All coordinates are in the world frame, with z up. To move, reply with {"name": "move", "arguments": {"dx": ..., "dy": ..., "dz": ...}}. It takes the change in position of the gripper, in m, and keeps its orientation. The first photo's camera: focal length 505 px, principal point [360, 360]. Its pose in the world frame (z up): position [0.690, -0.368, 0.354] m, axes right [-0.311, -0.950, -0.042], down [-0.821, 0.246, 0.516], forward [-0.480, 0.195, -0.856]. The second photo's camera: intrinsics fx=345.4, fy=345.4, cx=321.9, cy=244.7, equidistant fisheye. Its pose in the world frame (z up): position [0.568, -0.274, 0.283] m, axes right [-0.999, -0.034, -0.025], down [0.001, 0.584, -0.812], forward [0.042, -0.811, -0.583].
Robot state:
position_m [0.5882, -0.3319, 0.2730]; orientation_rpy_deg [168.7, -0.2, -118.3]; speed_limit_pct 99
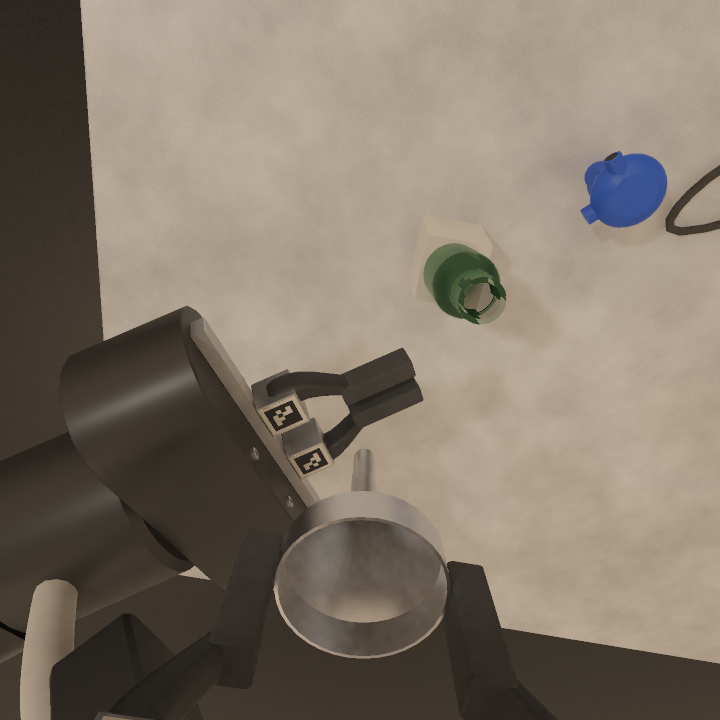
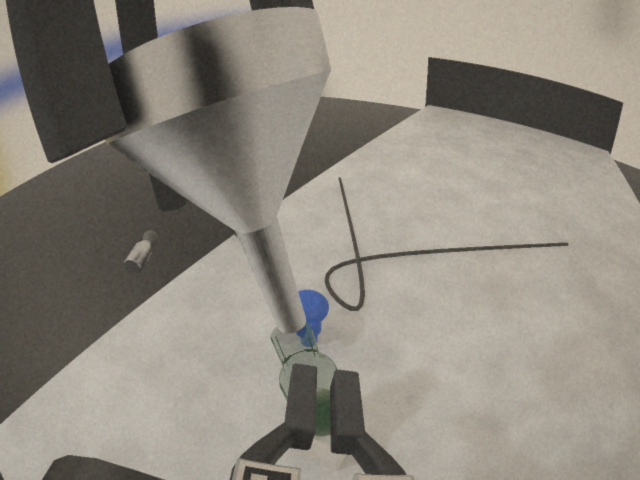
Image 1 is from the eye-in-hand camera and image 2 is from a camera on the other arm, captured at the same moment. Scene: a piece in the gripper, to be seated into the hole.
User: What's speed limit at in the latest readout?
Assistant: 99%
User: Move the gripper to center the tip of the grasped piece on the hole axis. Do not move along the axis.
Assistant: {"name": "move", "arguments": {"dx": 0.0234, "dy": -0.0606, "dz": -0.0108}}
